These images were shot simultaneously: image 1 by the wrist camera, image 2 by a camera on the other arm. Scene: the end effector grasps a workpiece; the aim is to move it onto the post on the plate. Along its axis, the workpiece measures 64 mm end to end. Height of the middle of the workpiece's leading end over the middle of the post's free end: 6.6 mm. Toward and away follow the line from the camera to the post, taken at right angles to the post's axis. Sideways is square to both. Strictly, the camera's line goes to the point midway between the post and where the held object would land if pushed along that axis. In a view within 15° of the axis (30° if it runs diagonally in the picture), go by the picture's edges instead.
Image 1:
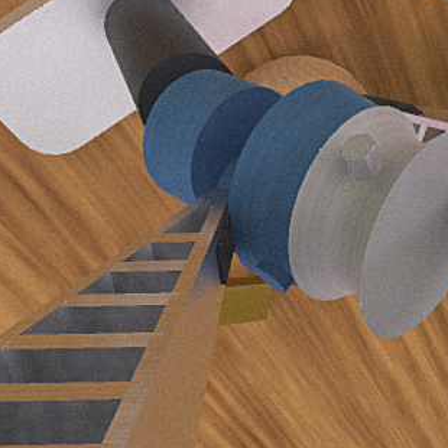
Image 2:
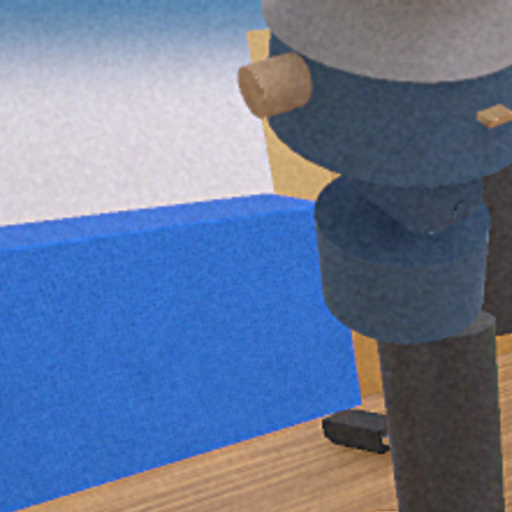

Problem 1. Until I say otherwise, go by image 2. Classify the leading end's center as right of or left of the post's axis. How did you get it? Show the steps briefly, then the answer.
Leading end at (404, 291), post at (435, 322)
Gap along the axis ≈ 6.6 mm
Pushed straight on, it lands at (407, 325)
Its miss has a component of 27.8 px left
Scale that way ≈ 5.08 px/mm
Offset = 27.8 / 5.08 = 5.5 mm
Answer: Left

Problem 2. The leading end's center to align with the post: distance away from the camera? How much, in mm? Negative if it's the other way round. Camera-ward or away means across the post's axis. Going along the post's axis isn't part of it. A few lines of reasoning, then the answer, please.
Image 2: leading end at (404, 291), post at (435, 322)
Image 1: leading end at (199, 134), post at (190, 102)
Let g be the gap along the axis, d the offset away from image 2's camera, and s the offset to the right in image 2
s ≈ -5.5 mm
In image 2 it looks 6.1 mm out along the axis: 0.97 g + 0.26 d = 6.1
In image 1 it looks -2.2 mm across the axis (right is positive): -0.83 d + 0.56 s = -2.2
Solving: g = 6.6 mm, d = -1.1 mm
Answer: 1.1

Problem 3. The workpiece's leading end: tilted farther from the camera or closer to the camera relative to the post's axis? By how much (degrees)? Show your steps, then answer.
If it were straight, the workpiece would be seen about 77° from end-on
It's seen about 52° from end-on
Its rear end leans 77 - 52 = 25° closer to the camera, so its leading end points farther from the camera
Answer: Farther, 25°

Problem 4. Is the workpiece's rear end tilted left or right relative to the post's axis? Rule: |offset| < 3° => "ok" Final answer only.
Right
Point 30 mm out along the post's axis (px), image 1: (223, 155)
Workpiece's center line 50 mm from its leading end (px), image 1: (367, 209)
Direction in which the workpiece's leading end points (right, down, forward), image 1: [-0.76, -0.33, 0.56]
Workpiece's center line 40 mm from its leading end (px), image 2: (402, 74)
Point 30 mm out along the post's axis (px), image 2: (420, 155)
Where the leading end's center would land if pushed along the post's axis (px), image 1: (192, 123)

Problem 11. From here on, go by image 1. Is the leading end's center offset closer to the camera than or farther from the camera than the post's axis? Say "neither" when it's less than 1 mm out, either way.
Farther

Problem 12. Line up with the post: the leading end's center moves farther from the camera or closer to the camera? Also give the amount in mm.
Closer, 5.1 mm
